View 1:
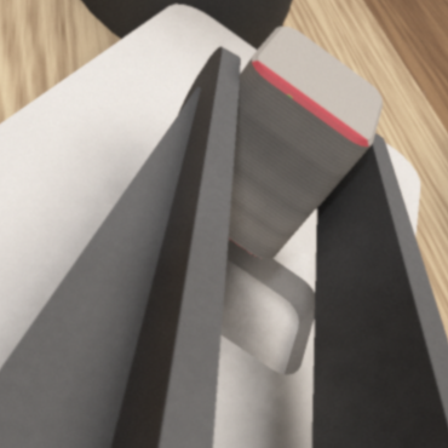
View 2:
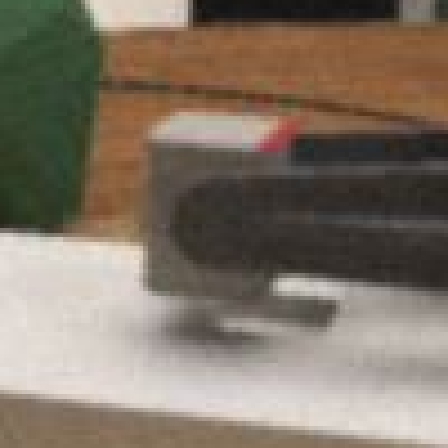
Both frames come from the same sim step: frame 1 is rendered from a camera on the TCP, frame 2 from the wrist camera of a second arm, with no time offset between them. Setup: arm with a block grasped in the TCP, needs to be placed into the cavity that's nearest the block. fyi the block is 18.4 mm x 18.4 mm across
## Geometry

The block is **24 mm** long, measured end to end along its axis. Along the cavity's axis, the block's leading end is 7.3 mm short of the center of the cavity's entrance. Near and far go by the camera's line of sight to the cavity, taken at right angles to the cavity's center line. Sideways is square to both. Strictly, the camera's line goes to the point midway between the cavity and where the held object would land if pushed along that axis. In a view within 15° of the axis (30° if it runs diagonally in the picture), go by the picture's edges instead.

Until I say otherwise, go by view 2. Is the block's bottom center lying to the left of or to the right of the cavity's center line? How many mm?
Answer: left, 9.0 mm
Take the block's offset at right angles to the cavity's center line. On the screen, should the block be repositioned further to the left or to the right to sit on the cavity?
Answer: It should be repositioned further to the right.
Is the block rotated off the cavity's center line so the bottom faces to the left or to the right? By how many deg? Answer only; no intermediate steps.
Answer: 0°
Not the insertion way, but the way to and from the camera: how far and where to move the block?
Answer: 9.0 mm farther from the camera
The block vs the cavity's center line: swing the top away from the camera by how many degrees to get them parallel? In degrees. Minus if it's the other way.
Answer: 0
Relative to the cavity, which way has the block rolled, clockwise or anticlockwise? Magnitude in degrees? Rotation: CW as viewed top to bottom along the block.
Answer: clockwise, 1°
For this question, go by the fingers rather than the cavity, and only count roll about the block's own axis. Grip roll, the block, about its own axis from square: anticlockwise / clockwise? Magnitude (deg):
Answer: clockwise, 15°
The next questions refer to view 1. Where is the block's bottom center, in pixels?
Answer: (234, 196)
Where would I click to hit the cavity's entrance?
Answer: (255, 297)
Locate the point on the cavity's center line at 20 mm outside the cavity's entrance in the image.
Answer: (334, 206)
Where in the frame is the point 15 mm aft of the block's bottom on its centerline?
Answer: (289, 125)
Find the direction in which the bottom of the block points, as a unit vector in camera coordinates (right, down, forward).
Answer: [-0.55, 0.71, 0.44]
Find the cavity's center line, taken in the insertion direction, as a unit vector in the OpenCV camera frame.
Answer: [-0.55, 0.71, 0.44]
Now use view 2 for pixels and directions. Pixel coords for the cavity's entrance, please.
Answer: (272, 311)
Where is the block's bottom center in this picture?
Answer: (214, 282)
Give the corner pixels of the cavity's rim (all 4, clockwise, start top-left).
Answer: (226, 286), (343, 299), (322, 339), (196, 324)
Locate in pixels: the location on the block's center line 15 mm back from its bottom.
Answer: (217, 184)
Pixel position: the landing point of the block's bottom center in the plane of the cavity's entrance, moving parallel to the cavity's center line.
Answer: (212, 329)
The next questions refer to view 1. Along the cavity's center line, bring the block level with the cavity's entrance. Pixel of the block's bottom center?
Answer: (209, 228)
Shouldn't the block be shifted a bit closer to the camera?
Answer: Yes
